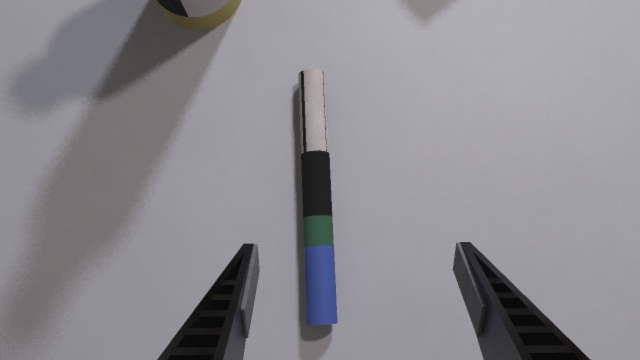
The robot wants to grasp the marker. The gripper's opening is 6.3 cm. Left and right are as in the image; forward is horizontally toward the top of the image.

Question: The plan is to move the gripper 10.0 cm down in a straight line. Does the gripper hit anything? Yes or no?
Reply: No
